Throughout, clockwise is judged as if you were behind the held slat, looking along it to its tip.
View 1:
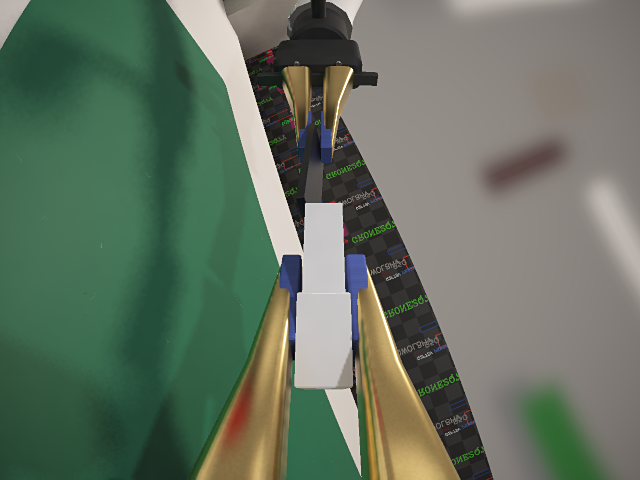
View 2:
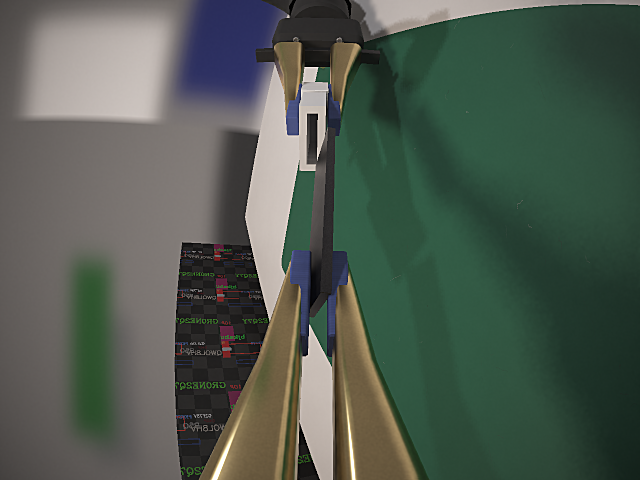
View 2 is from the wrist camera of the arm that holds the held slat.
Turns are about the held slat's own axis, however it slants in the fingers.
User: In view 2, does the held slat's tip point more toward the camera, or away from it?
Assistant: Away
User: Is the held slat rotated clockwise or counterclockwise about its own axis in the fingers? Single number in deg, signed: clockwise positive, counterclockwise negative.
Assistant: +12
